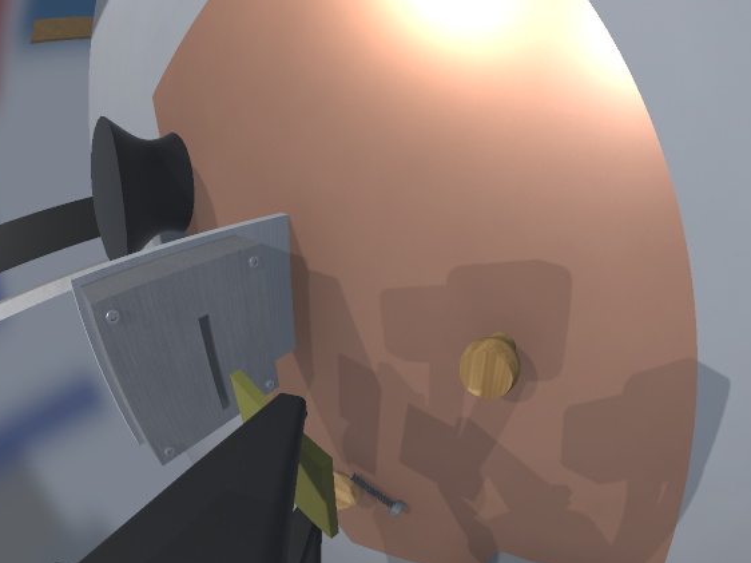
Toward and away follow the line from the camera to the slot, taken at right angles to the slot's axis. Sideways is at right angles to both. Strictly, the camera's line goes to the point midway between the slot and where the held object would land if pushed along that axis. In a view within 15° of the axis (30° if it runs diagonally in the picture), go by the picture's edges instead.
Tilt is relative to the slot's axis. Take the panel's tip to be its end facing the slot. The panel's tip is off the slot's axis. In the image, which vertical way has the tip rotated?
Up
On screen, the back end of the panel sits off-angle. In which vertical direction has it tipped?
Down
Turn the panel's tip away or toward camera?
toward
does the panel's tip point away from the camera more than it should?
yes
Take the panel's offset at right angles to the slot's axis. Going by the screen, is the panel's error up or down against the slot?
The error is down on the screen.
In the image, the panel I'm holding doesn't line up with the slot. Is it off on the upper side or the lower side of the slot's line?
lower
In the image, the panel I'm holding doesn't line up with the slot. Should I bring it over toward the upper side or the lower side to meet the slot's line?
upper
